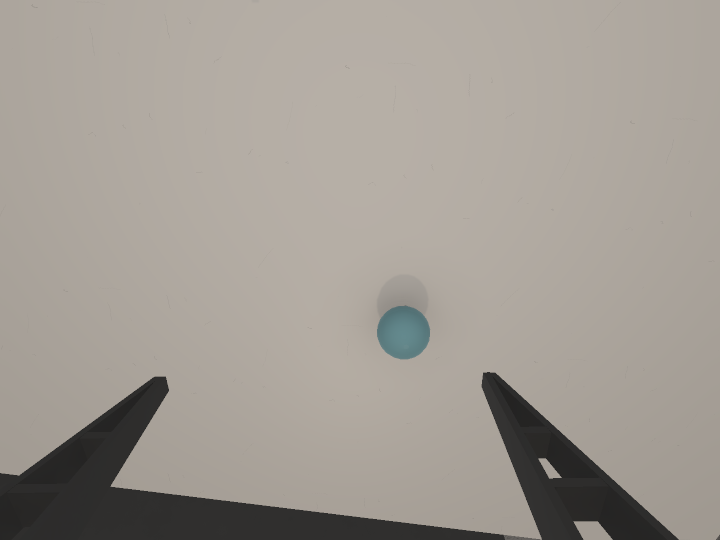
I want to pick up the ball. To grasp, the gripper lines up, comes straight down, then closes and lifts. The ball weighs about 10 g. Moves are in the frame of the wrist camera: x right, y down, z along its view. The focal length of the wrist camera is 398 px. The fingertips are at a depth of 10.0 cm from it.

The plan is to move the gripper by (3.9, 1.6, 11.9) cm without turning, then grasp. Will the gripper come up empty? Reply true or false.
true

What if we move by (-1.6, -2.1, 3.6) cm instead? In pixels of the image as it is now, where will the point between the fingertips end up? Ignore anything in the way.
(287, 291)

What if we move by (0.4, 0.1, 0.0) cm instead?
(339, 387)

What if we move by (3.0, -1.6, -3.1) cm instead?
(481, 336)

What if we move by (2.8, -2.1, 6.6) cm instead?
(406, 286)
